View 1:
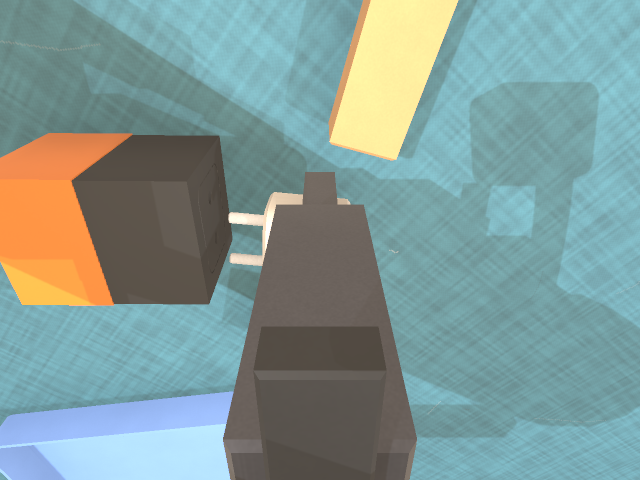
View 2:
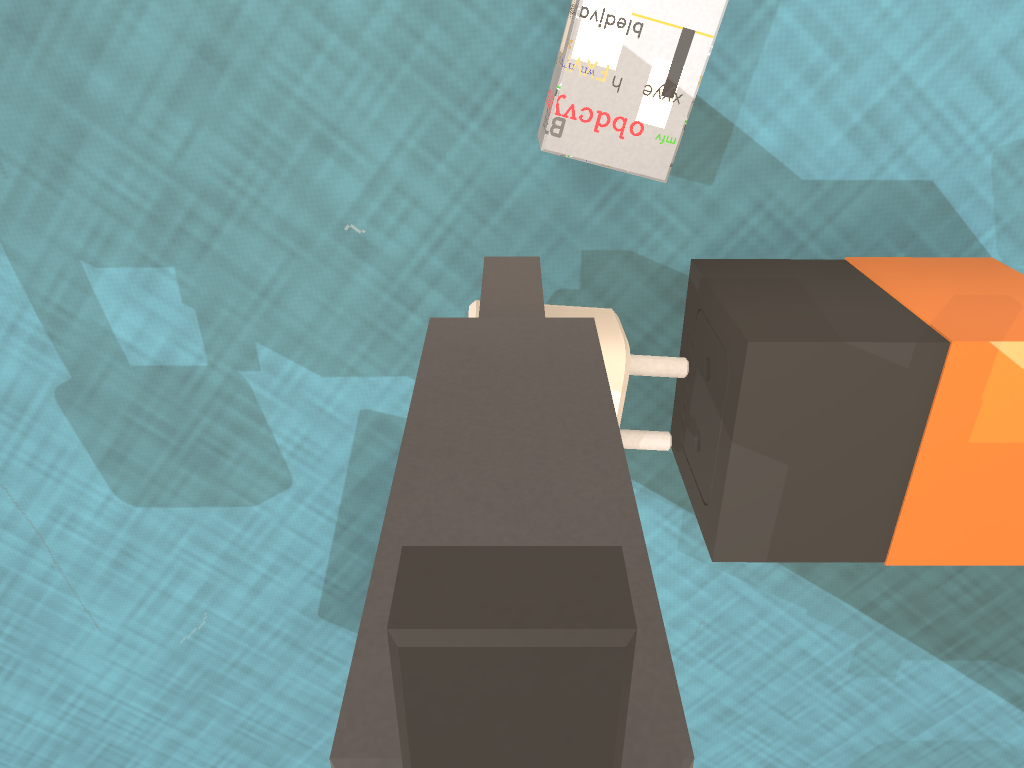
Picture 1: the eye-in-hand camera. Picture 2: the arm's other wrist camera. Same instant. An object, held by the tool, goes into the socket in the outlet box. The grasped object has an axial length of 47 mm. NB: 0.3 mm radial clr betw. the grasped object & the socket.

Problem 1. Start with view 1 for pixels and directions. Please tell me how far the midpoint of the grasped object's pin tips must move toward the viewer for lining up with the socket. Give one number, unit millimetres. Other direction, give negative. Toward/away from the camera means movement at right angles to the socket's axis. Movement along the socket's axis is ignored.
-5.0
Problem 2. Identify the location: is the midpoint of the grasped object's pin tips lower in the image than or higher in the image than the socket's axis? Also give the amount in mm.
lower, 8.3 mm
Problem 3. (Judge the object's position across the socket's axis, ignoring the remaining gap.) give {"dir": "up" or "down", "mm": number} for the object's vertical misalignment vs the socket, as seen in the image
{"dir": "down", "mm": 8.3}
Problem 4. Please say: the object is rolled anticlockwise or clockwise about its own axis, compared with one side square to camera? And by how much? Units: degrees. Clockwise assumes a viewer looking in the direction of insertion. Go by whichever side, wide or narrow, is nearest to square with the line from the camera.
anticlockwise, 30 degrees
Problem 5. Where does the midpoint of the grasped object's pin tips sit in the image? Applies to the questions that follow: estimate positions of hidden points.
(229, 238)
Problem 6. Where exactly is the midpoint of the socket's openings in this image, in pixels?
(213, 218)
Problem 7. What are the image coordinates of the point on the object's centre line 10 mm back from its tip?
(254, 240)
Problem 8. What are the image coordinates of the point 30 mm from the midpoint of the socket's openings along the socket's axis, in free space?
(285, 218)
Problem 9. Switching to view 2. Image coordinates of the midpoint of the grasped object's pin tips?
(678, 405)
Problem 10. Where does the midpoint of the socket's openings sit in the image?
(702, 405)
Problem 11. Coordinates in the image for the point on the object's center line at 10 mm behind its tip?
(633, 403)
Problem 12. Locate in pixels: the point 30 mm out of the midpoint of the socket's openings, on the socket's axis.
(574, 405)
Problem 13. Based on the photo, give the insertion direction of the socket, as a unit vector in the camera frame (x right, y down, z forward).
[1.00, 0.00, 0.01]
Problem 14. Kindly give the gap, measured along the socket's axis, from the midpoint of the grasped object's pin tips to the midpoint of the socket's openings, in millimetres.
7.9 mm
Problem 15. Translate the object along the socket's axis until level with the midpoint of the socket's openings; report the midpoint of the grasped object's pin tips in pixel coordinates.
(713, 405)
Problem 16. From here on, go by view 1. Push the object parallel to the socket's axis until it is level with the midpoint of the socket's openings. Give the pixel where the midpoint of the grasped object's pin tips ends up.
(210, 238)
